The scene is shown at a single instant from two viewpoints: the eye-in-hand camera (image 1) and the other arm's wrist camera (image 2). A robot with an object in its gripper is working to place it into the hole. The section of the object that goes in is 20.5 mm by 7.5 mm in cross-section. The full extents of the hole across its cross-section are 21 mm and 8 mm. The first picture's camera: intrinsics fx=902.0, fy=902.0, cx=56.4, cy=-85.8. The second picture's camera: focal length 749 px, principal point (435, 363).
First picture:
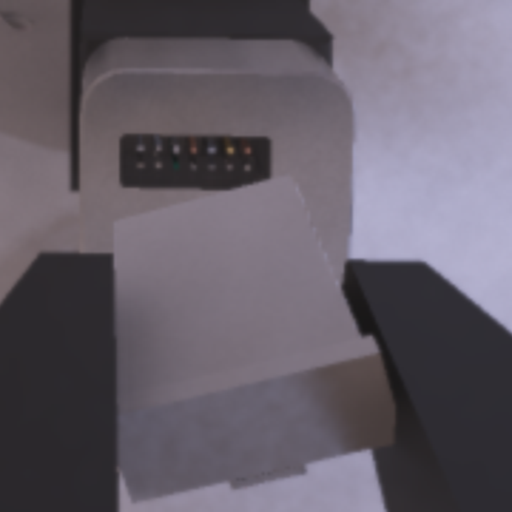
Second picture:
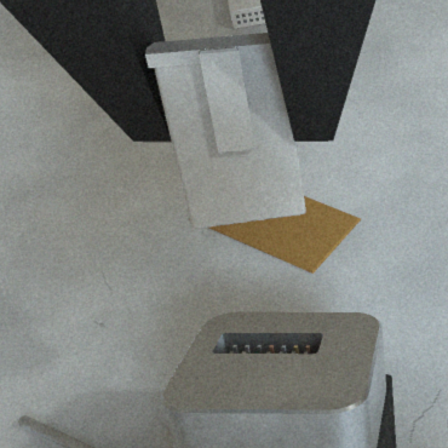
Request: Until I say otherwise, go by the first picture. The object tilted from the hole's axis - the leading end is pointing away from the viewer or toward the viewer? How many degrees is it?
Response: toward, 3 degrees
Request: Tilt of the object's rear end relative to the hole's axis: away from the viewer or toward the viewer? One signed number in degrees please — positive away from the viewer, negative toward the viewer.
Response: 3
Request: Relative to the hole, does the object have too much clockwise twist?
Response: No.
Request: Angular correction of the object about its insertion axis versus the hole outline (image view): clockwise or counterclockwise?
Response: clockwise
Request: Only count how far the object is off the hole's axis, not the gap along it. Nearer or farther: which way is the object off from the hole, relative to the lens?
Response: Nearer
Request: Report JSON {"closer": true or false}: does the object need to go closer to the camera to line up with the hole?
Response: {"closer": false}
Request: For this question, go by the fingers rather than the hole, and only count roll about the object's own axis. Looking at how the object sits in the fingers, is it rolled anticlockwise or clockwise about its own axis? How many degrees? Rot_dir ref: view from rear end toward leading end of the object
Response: anticlockwise, 18 degrees
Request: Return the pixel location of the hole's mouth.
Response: (195, 162)
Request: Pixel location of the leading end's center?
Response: (210, 226)
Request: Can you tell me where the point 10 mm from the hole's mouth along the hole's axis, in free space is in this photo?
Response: (202, 194)
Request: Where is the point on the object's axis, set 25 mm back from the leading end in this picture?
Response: (243, 385)
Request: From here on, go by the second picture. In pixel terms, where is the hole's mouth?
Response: (268, 343)
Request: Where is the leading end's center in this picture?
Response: (248, 213)
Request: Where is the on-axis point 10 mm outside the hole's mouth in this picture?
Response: (261, 298)
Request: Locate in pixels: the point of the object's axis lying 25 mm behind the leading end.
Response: (222, 74)
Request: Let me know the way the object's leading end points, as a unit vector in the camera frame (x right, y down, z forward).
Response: [0.03, 0.81, 0.59]
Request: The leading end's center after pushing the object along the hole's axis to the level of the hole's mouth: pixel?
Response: (268, 333)
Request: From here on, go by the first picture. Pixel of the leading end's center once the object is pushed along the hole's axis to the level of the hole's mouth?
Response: (189, 137)
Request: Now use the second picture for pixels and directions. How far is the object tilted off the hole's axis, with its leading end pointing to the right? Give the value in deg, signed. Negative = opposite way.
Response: 1
